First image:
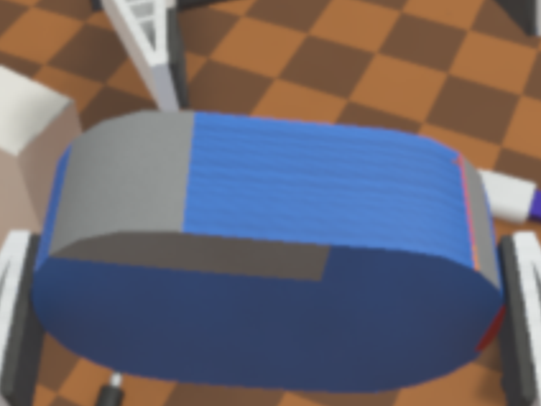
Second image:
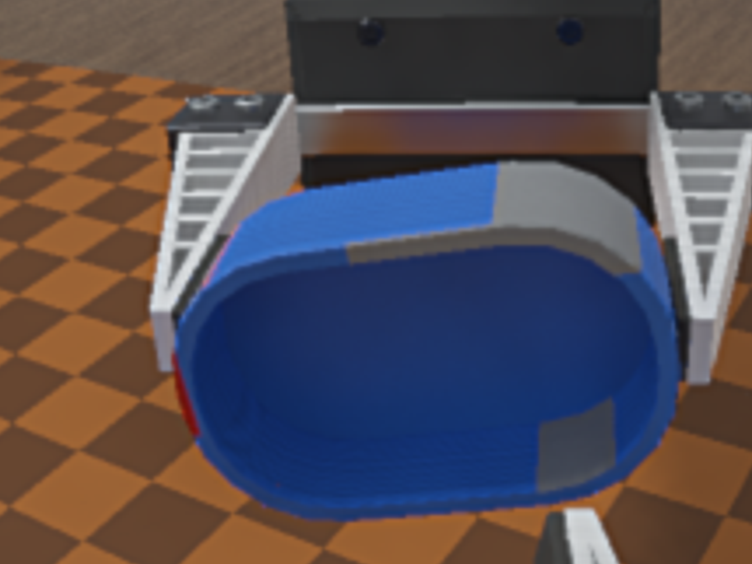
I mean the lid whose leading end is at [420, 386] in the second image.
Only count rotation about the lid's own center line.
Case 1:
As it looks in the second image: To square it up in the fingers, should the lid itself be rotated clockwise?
Yes
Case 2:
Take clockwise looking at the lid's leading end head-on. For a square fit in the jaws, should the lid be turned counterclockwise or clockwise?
Clockwise
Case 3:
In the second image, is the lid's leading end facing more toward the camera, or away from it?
Toward
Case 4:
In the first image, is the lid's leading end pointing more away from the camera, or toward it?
Away
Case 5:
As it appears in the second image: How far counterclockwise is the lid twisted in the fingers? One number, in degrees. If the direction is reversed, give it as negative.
8
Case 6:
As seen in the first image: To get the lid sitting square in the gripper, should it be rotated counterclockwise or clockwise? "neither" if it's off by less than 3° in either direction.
Counterclockwise
